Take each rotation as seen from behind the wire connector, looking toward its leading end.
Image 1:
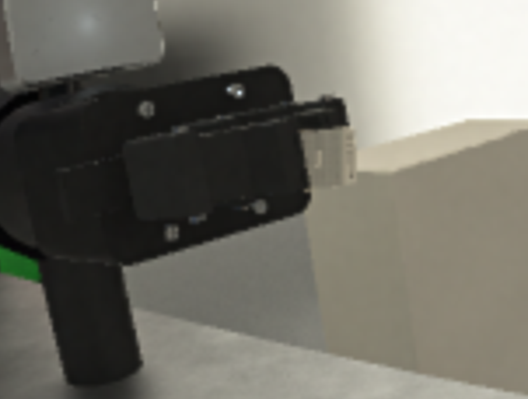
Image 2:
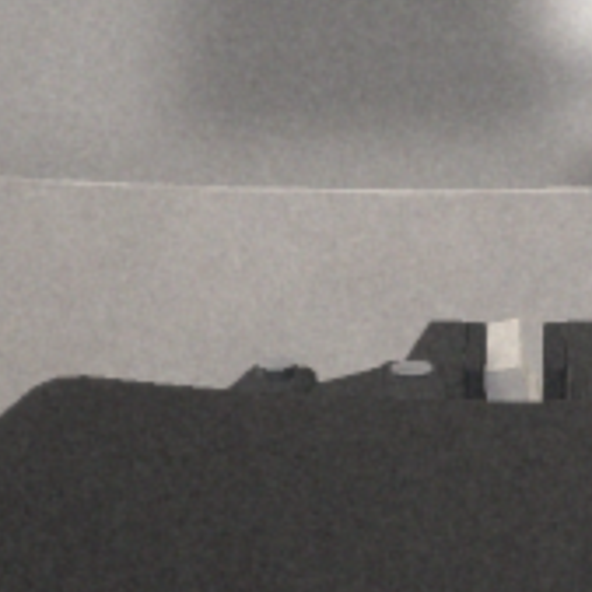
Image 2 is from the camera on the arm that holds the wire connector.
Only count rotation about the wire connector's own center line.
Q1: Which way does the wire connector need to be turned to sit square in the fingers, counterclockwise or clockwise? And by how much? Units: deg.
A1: 12° clockwise

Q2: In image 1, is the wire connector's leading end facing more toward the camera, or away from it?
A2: Toward
